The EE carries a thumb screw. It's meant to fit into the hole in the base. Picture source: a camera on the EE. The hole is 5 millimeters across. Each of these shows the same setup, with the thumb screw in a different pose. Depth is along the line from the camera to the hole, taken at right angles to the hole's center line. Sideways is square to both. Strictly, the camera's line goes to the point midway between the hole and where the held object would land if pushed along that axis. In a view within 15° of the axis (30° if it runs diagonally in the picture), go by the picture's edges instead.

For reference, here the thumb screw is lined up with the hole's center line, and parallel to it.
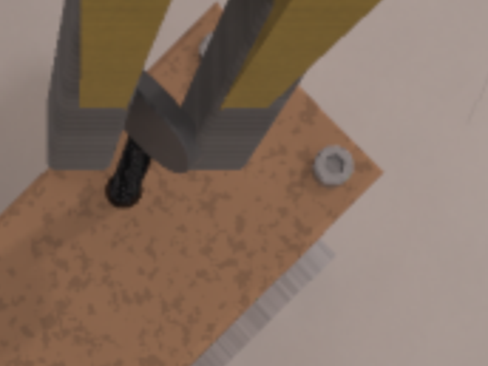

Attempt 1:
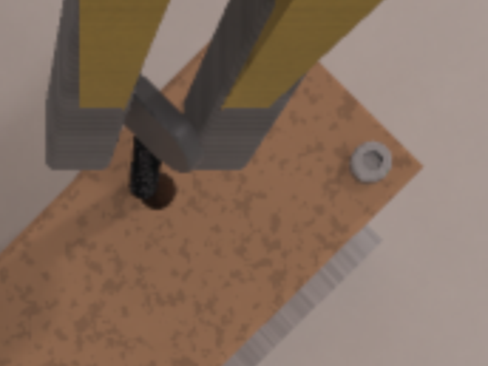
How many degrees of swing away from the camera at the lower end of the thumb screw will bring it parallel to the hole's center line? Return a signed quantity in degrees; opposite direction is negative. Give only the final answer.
0

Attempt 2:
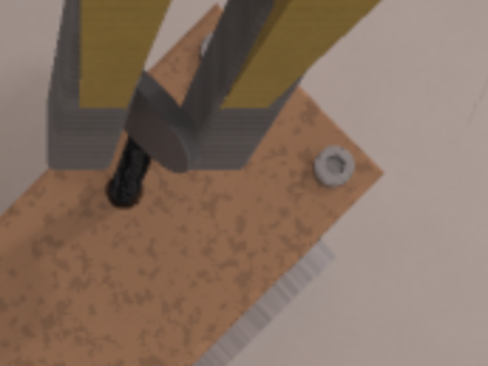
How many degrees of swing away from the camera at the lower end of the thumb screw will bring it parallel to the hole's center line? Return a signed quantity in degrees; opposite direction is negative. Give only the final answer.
0
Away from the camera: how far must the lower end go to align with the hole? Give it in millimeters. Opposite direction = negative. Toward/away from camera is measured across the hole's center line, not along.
0

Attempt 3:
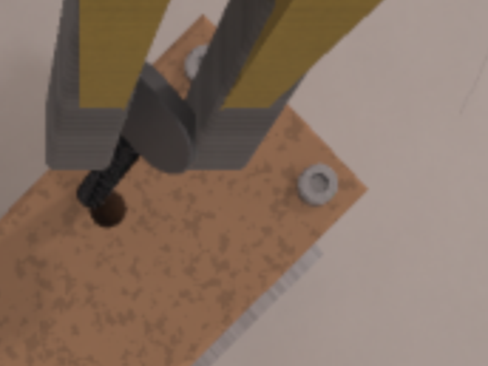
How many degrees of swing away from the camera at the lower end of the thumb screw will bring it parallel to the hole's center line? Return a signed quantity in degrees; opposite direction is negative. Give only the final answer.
+11
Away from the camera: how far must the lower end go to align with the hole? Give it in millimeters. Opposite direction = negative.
-1

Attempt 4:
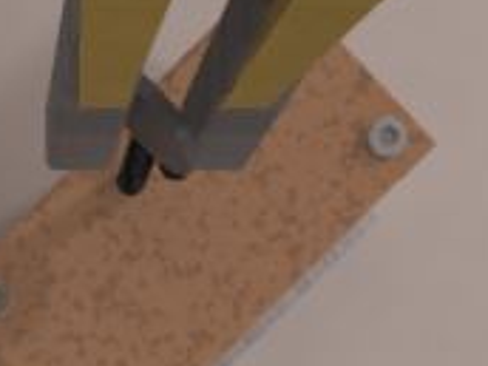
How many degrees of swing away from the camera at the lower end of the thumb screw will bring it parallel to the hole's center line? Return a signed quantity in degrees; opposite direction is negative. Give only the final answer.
-1
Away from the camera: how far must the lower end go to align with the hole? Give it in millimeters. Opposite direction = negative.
+5

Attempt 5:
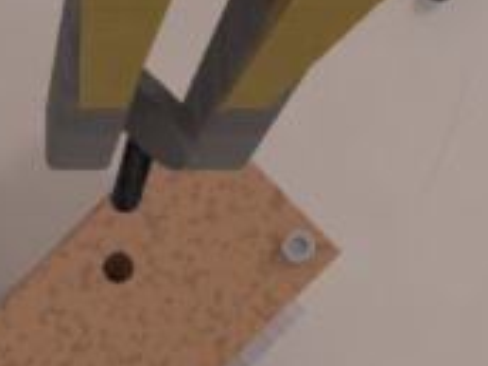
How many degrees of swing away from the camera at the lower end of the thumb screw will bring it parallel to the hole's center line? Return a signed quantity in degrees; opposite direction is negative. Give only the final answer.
+4
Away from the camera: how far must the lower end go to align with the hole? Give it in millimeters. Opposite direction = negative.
0

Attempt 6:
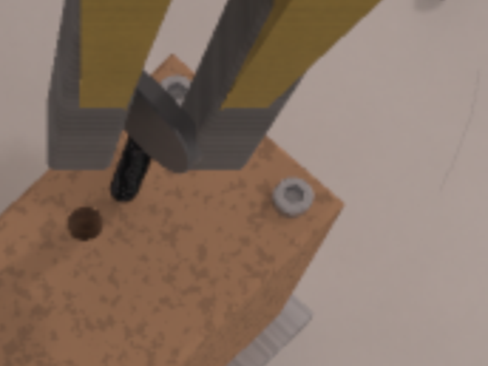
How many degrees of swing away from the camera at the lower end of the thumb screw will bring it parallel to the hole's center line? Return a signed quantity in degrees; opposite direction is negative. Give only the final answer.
-9
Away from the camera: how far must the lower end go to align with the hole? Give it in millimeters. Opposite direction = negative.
-5

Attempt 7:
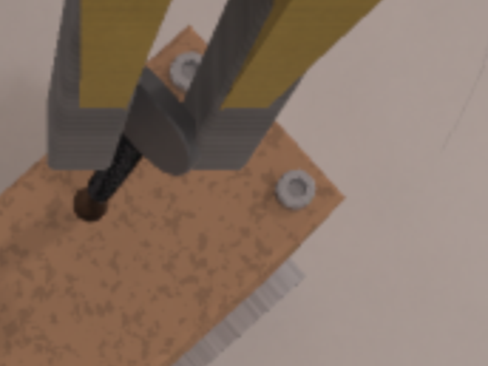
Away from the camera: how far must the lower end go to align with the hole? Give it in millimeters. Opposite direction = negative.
-1
